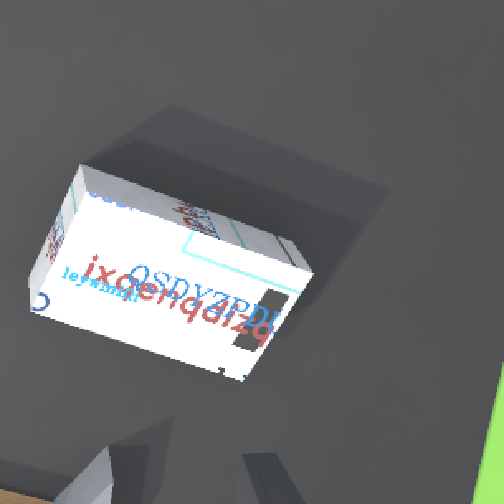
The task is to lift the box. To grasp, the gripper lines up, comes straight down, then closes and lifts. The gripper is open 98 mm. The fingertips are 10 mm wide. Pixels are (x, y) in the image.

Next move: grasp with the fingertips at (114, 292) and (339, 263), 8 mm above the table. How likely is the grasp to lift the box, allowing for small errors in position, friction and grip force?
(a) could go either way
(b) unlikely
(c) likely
b
